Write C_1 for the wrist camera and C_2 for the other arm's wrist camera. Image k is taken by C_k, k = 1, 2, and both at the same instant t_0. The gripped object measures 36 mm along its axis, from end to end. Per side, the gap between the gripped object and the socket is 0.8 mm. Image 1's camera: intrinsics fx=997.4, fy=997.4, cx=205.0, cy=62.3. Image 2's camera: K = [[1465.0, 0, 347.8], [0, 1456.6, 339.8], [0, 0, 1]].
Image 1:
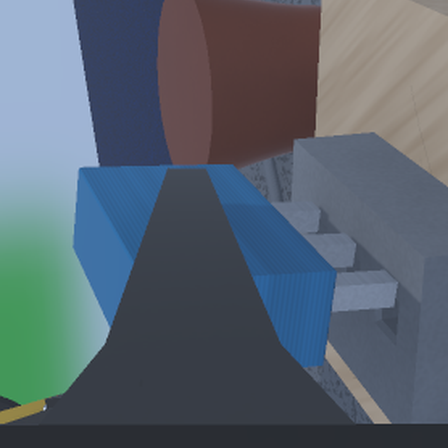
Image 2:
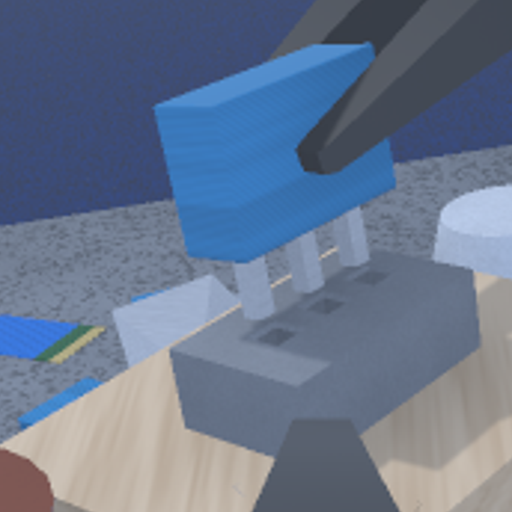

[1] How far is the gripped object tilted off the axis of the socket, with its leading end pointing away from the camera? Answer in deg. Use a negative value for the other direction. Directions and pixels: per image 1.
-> 4
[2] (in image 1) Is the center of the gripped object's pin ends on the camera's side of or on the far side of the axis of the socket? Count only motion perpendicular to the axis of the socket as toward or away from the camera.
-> camera's side
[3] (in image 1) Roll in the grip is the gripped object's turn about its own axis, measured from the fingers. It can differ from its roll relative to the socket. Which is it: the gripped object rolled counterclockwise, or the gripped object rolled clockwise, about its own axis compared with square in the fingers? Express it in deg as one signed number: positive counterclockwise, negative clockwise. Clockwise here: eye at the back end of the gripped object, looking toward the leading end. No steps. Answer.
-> 0
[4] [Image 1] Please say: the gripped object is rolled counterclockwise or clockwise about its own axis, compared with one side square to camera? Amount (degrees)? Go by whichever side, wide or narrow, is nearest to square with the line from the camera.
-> 27° clockwise
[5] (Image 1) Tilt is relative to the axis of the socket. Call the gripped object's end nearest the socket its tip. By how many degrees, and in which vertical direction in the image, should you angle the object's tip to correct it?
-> 3° up
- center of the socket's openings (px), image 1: (349, 272)
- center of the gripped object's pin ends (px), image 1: (348, 249)
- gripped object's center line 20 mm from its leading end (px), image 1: (219, 256)
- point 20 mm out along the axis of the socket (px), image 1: (220, 289)
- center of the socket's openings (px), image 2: (325, 302)
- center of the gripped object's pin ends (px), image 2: (309, 287)
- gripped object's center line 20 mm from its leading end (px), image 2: (286, 173)
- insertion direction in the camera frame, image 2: [0.13, 0.89, 0.45]
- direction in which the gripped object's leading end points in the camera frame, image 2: [0.17, 0.91, 0.37]
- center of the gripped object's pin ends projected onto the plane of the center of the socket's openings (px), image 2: (310, 294)
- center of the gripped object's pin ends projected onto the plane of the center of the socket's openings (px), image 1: (356, 248)
